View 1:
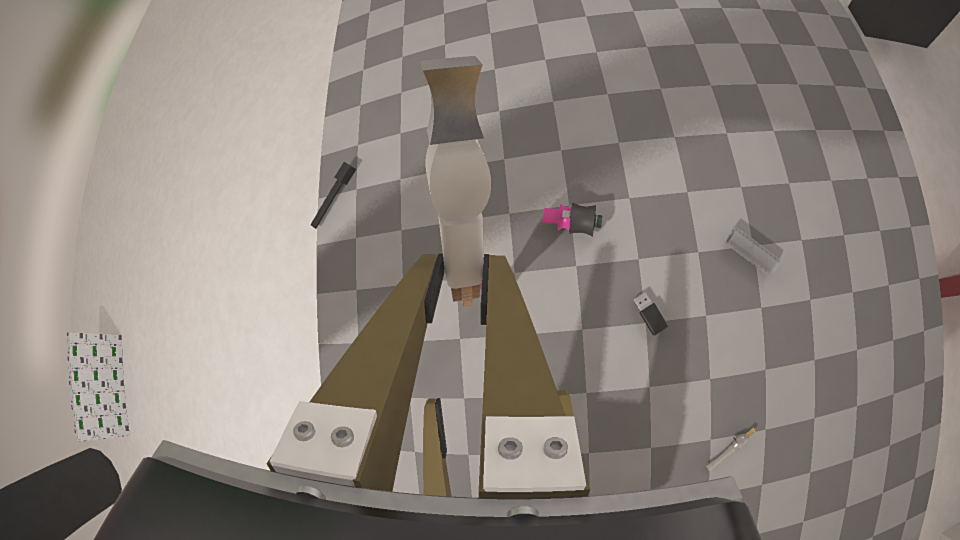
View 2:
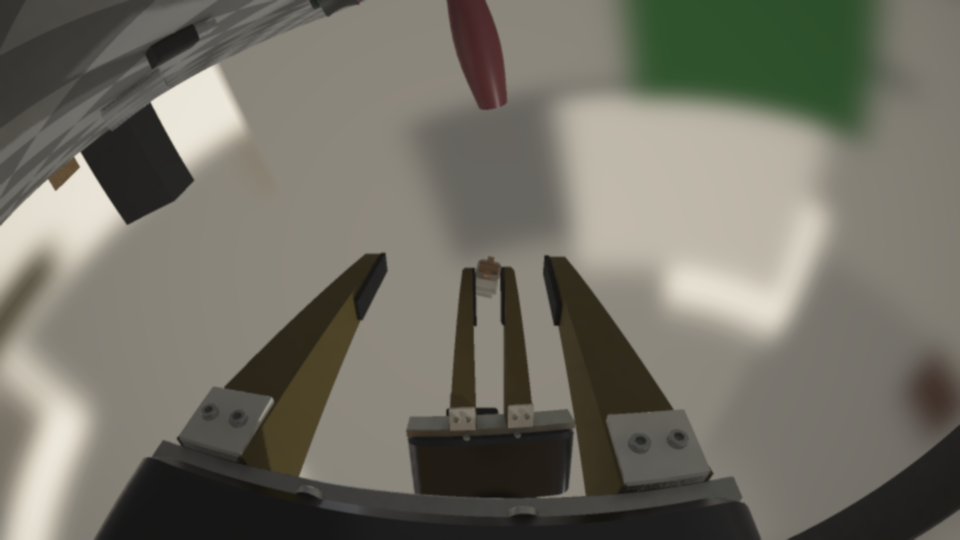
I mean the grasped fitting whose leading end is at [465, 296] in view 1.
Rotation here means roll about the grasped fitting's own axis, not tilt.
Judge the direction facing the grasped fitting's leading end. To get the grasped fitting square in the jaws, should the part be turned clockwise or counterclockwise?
counterclockwise
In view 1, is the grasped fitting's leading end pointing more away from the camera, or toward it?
away
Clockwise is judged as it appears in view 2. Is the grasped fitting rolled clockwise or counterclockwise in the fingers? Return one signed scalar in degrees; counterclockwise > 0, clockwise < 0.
-14
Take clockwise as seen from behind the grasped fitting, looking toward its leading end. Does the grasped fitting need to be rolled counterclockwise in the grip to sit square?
no
